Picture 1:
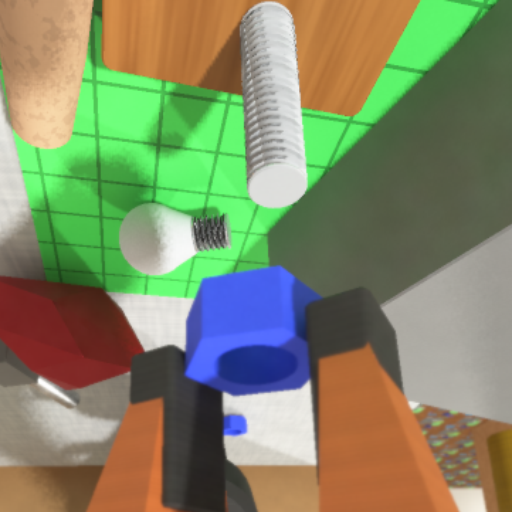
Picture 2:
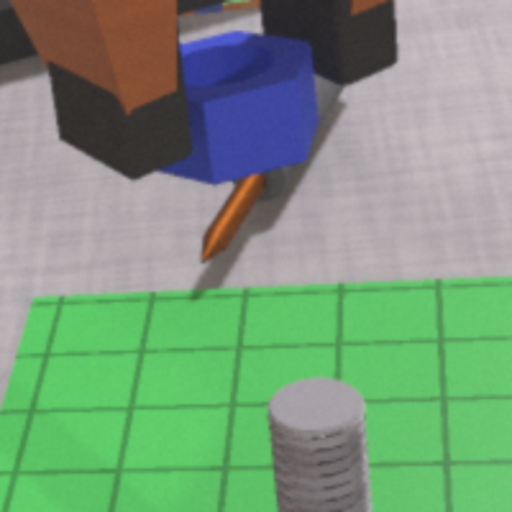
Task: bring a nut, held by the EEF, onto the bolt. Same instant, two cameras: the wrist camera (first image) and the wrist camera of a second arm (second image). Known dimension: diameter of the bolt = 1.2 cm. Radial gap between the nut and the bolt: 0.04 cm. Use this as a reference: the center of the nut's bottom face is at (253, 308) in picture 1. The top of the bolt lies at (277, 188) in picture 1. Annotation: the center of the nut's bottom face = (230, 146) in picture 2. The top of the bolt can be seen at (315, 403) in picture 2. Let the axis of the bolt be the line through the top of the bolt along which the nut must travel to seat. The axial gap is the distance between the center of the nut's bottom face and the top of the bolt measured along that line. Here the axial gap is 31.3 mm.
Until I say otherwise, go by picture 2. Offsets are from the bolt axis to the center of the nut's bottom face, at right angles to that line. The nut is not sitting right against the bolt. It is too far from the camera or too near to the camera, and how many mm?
Too far from the camera, by 9.1 mm.

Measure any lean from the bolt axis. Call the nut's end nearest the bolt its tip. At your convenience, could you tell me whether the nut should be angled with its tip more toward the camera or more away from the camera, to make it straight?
Away

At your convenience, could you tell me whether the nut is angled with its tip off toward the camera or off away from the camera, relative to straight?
Toward

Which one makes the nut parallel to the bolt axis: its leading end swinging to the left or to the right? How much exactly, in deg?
left, 1°
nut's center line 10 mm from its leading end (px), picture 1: (255, 365)
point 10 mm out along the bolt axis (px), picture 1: (279, 232)
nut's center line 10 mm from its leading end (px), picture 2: (220, 66)
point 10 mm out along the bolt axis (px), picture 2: (309, 334)
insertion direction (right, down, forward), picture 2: [0.15, 0.85, 0.51]
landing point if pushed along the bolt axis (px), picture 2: (254, 366)
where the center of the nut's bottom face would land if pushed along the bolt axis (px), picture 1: (246, 149)
